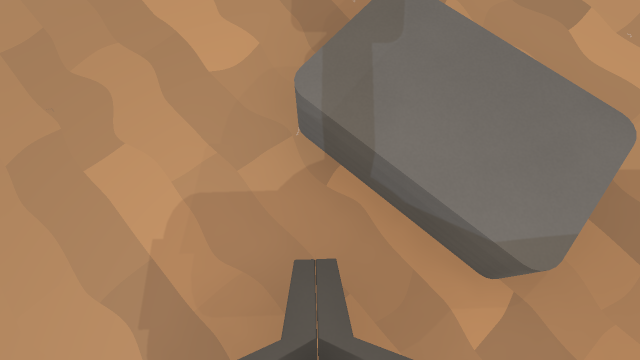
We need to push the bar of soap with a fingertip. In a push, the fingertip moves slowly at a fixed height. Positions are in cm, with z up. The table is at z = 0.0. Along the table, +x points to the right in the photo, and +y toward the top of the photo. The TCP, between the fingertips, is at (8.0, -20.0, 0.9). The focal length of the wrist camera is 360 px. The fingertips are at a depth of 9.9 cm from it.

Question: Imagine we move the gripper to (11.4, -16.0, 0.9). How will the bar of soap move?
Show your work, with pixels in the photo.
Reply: The push goes from (315, 285) to (424, 153).
In the photo, it goes mostly up.
The center of mass is at (446, 125). Projected to the push's height, it's at (442, 130).
The push's line passes through the center of mass.
Pushing up, through the center of mass, slides it with almost no turn.
Answer: It slides along with almost no turn.

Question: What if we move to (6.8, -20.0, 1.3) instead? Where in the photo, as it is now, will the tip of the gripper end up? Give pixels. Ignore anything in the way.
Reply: (271, 286)

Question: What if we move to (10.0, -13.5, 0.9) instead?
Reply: (376, 87)
